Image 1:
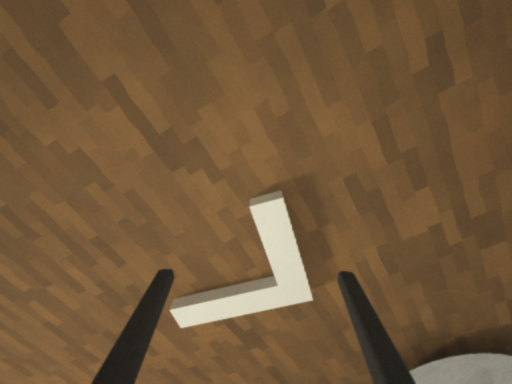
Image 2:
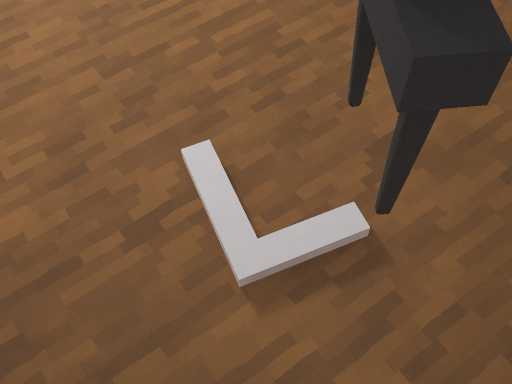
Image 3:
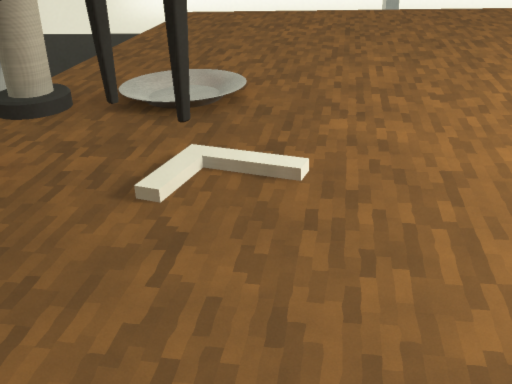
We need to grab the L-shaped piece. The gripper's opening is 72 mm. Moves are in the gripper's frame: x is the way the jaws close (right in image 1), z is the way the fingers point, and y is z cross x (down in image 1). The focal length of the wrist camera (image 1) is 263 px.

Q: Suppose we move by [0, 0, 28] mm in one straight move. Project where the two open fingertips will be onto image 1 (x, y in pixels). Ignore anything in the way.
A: [189, 236] and [323, 238]

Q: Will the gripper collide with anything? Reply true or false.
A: false

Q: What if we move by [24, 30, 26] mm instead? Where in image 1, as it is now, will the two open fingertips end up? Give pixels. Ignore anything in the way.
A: [235, 282] and [359, 284]

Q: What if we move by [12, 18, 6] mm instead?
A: [206, 294] and [353, 296]

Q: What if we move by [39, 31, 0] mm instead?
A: [261, 324] and [408, 326]
